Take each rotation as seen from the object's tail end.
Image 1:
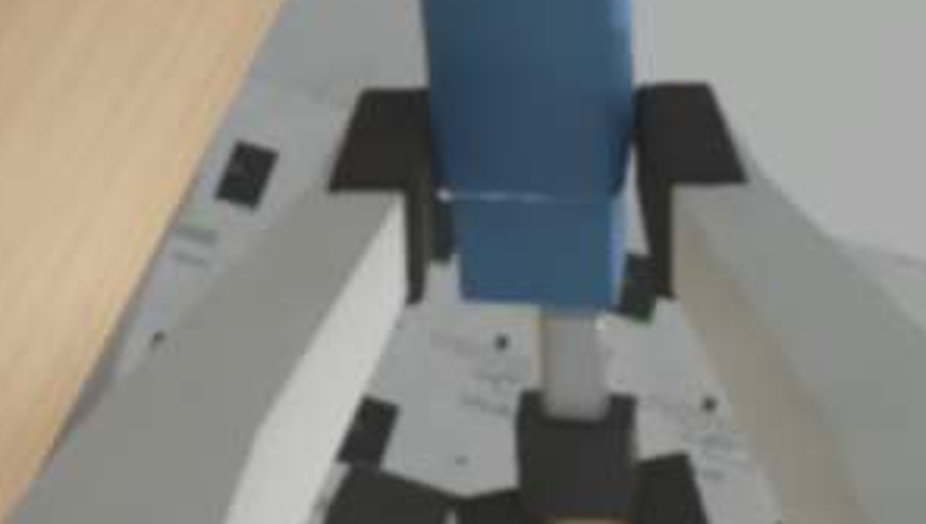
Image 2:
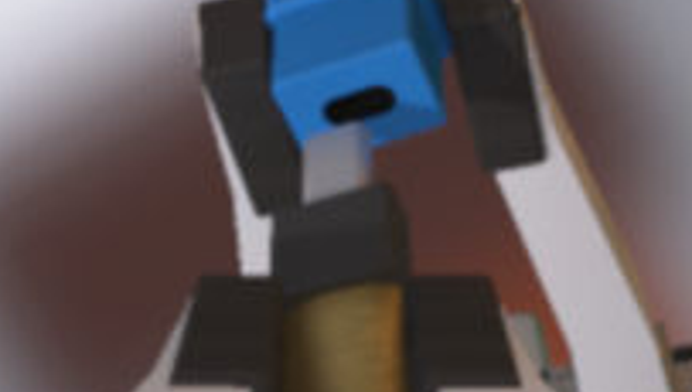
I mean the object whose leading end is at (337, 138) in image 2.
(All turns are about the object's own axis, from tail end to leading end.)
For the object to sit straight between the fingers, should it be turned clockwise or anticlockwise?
clockwise

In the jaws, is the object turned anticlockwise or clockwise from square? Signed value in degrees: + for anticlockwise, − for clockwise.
21.0

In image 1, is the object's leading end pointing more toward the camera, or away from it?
toward
